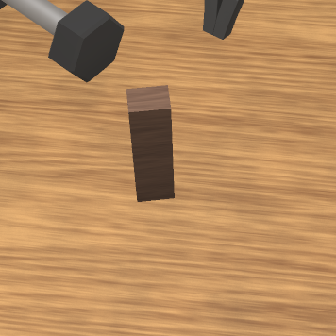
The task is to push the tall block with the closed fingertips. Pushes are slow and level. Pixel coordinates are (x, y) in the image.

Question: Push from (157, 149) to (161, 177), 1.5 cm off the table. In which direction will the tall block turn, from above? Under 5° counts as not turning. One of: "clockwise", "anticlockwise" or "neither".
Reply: clockwise
